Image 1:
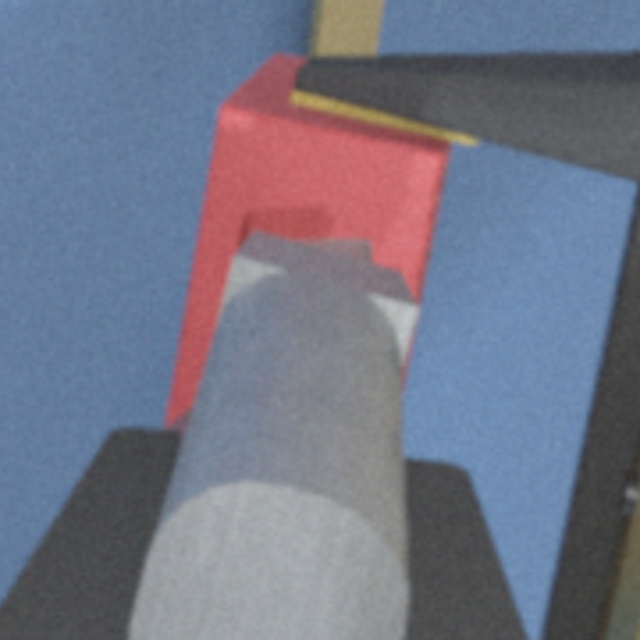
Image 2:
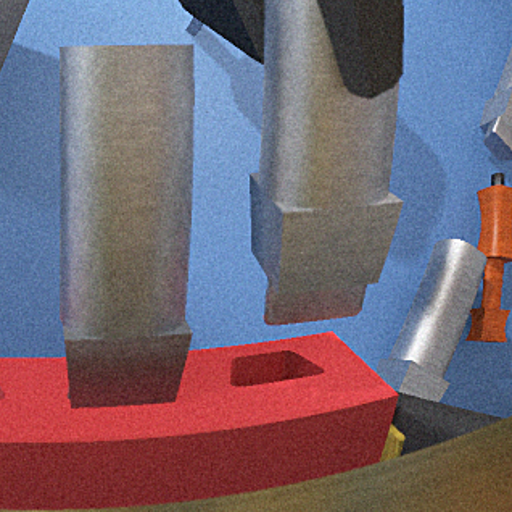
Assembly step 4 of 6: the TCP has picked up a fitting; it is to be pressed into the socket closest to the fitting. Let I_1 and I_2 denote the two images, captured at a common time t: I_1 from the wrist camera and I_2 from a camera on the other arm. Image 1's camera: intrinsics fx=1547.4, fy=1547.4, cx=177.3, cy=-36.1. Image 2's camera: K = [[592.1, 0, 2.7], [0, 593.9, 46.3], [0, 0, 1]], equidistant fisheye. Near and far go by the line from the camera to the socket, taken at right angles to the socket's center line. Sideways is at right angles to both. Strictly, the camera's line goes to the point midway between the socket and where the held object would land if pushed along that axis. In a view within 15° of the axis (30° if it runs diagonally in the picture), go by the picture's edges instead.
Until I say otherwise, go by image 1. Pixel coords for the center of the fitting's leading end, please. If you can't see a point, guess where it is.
(310, 300)
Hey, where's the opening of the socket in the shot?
(278, 269)
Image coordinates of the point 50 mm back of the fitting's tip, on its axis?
(280, 518)
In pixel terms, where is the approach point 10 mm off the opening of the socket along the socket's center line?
(263, 295)
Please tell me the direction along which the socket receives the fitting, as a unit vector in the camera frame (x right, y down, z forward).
[0.23, -0.10, 0.97]
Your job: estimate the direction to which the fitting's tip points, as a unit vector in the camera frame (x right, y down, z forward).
[0.13, -0.13, 0.98]
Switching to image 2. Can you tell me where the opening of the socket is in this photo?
(271, 367)
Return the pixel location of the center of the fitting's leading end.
(305, 306)
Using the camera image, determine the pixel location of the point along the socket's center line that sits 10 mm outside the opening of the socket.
(277, 318)
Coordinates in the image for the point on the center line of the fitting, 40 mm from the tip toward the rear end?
(332, 67)
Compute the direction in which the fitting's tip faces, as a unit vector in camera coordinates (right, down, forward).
[0.03, 1.00, 0.09]
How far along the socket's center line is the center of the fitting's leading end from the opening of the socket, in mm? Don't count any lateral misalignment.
14.5 mm
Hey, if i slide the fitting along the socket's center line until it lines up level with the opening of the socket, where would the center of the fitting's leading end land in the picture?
(294, 380)
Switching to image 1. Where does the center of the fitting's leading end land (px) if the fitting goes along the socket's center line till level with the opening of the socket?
(328, 262)
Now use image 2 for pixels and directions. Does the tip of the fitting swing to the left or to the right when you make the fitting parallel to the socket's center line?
right
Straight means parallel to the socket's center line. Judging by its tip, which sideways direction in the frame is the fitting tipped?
Left
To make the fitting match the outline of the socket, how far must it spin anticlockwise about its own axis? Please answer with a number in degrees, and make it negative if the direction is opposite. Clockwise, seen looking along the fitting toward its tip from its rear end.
4
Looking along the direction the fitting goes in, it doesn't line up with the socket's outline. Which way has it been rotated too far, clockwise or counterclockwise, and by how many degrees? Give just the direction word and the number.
clockwise 4
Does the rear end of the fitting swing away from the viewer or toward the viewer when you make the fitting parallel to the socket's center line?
away
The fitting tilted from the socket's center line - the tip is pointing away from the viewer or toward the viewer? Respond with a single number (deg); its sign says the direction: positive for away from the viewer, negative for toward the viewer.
6
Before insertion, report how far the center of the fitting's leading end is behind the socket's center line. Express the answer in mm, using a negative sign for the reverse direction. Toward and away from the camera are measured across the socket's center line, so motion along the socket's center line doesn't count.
-4.1
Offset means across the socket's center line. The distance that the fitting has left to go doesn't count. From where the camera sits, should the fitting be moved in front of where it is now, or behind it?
behind
